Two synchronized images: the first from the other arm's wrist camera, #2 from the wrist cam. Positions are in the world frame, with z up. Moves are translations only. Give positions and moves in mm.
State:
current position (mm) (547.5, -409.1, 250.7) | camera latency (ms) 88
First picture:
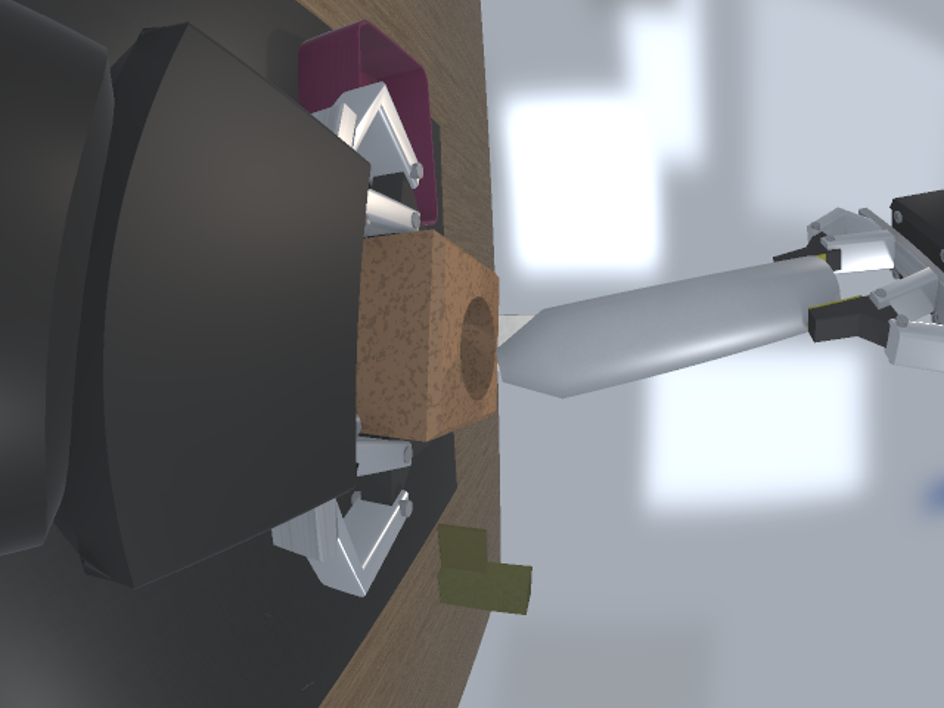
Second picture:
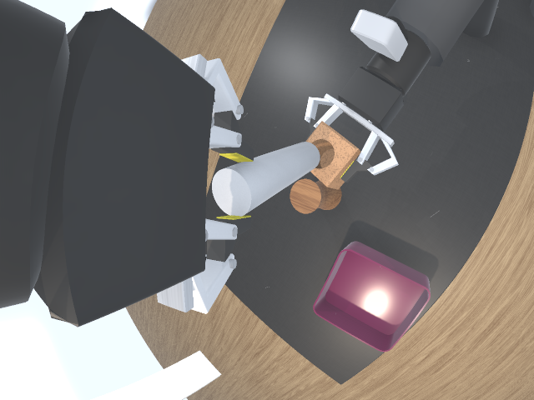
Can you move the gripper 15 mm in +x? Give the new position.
(562.5, -409.1, 250.7)
